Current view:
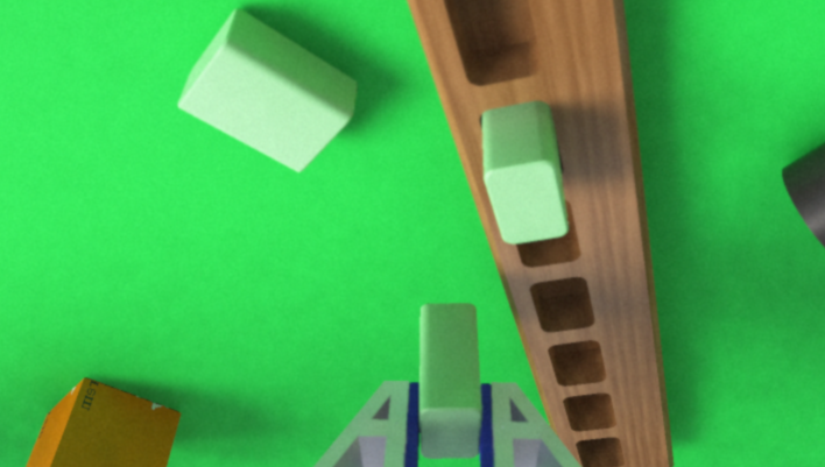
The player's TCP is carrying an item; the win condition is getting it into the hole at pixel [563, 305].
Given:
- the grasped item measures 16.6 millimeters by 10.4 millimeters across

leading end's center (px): (448, 329)
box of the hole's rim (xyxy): [527, 275, 596, 333]
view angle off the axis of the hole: 54°
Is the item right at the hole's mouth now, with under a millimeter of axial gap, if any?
no
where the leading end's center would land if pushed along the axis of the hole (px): (448, 295)
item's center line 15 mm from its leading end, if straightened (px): (447, 399)
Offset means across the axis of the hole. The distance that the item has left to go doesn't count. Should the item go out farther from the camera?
Yes
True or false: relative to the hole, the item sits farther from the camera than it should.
False
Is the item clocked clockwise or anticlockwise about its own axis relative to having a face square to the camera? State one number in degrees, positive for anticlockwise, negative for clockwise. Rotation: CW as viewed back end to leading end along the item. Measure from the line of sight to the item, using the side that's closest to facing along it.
-1
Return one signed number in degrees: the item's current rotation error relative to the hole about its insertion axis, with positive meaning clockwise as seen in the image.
15
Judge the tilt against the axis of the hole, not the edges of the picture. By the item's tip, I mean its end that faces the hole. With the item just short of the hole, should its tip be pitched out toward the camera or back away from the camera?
Out toward the camera
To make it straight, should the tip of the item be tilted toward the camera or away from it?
The tip should be tilted 2° toward the camera.
